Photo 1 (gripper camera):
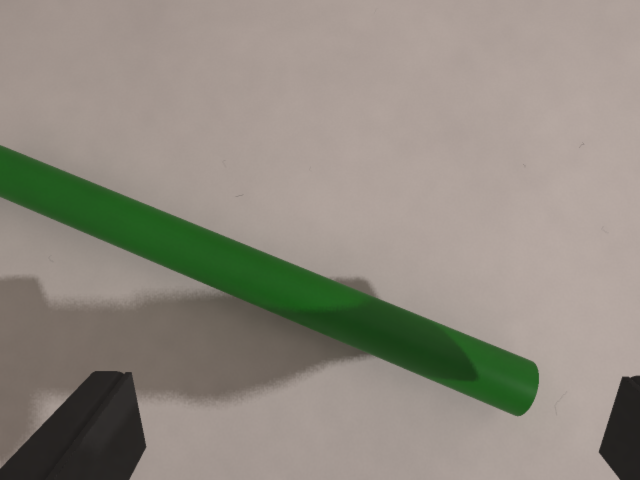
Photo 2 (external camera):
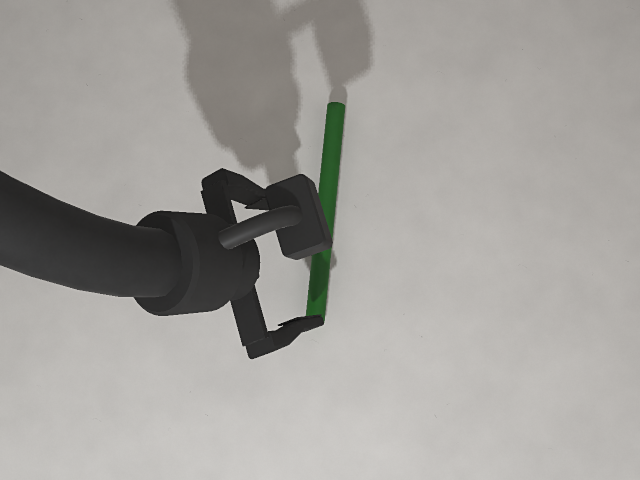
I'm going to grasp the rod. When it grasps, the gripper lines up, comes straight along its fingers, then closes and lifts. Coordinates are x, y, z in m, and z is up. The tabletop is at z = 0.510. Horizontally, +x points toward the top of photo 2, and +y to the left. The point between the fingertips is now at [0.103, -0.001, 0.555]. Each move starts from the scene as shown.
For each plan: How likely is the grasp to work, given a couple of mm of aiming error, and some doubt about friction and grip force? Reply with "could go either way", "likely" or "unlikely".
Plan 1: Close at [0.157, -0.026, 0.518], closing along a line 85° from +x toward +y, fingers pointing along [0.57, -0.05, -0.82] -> likely
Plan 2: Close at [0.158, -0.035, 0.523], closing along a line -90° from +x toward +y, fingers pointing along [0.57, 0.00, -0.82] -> likely
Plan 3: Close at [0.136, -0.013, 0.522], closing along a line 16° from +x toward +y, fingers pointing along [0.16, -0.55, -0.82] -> unlikely
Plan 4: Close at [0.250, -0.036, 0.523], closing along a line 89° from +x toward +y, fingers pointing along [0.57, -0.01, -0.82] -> likely
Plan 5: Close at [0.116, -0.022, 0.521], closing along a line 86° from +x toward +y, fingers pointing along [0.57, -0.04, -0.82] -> likely
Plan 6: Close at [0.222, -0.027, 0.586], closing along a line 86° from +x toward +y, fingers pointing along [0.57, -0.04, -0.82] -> unlikely
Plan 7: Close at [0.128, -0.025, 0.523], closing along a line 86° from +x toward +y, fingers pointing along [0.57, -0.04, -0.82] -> likely
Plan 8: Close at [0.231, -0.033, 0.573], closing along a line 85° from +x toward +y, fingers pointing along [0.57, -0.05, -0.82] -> unlikely
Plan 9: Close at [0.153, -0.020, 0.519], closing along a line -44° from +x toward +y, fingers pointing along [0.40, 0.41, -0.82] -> unlikely
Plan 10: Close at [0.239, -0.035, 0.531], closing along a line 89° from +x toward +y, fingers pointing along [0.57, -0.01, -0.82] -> could go either way
